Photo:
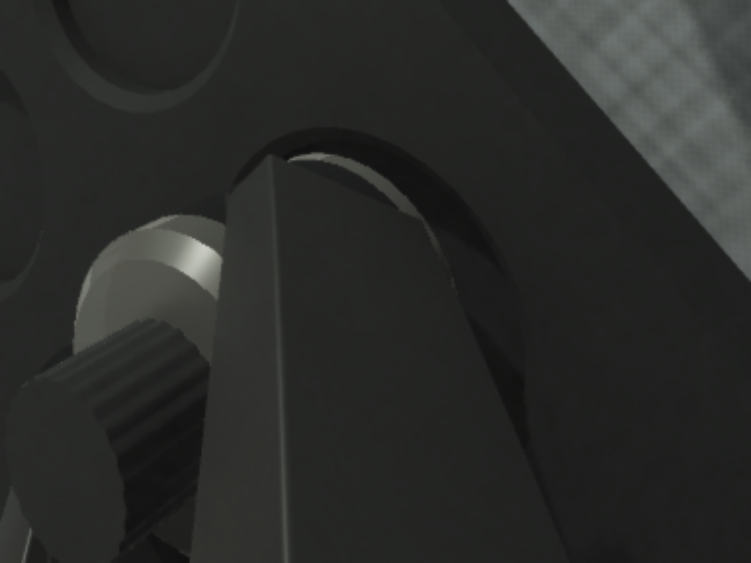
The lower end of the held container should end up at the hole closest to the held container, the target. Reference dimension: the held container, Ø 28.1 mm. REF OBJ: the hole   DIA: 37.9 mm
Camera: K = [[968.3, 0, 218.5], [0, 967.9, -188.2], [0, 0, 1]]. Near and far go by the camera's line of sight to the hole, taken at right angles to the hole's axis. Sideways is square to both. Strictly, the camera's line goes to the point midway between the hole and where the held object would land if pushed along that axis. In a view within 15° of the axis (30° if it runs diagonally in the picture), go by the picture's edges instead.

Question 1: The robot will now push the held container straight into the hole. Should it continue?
No. Shift the held container 3.4 mm toward the bottom of the picture and 3.8 mm to the far side. Then push it straight in.
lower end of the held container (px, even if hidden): (350, 278)
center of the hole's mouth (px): (356, 316)
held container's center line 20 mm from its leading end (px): (239, 353)
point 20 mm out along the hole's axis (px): (247, 396)
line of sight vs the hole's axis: 40°
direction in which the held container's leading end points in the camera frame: [0.63, 0.01, 0.77]
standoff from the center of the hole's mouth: 1.9 mm
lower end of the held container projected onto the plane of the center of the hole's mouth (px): (359, 272)
